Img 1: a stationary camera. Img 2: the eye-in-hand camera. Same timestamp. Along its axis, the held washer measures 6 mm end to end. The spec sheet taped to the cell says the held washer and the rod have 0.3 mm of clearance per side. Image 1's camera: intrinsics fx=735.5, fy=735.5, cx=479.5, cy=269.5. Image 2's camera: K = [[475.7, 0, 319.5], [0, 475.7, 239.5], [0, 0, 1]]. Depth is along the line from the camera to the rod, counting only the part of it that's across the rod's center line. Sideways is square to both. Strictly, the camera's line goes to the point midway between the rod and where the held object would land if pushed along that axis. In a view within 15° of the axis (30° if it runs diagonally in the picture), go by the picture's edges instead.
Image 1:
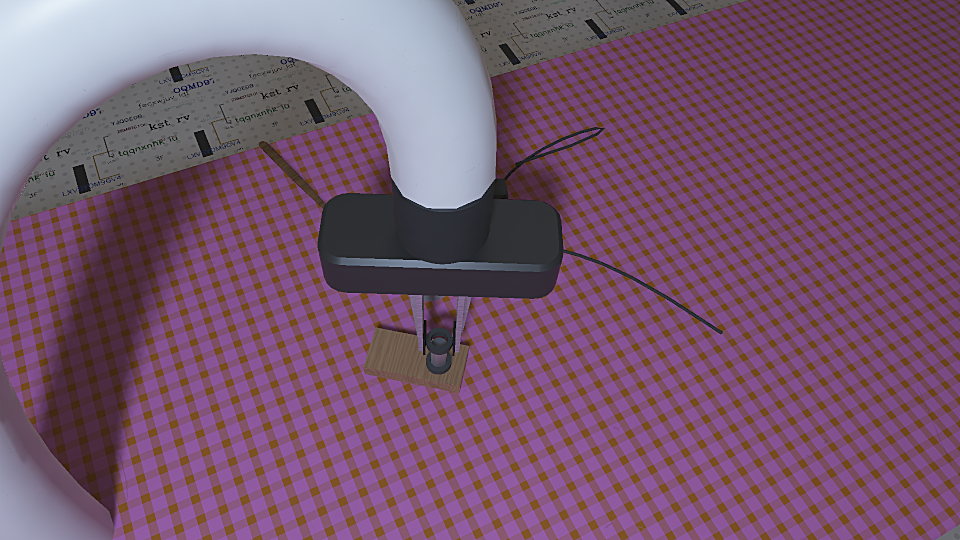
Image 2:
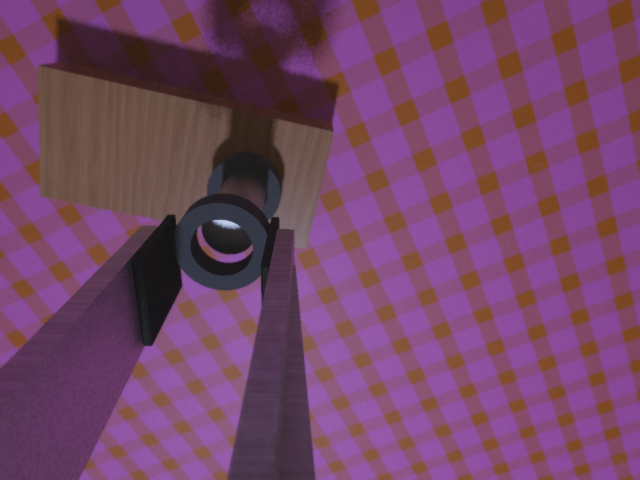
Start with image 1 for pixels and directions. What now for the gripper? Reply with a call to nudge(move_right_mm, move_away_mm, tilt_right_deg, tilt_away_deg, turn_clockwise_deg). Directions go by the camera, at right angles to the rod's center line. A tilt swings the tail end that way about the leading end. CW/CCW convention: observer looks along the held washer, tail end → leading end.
nudge(0.0, 0.3, 0, 0, 0)
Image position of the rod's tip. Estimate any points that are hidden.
(439, 344)
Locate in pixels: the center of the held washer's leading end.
(439, 343)
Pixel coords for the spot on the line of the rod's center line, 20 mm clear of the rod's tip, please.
(439, 331)
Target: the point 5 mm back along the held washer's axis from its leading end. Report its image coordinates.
(439, 340)
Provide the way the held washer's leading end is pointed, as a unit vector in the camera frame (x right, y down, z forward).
[-0.06, 0.56, 0.83]
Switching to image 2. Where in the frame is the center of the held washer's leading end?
(226, 236)
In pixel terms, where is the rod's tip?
(228, 230)
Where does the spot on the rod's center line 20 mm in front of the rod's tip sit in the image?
(210, 273)
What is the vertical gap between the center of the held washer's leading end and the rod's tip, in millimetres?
3 mm
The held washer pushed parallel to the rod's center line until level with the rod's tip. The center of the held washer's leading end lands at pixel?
(228, 231)
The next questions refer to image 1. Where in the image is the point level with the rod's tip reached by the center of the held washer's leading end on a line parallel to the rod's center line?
(439, 345)
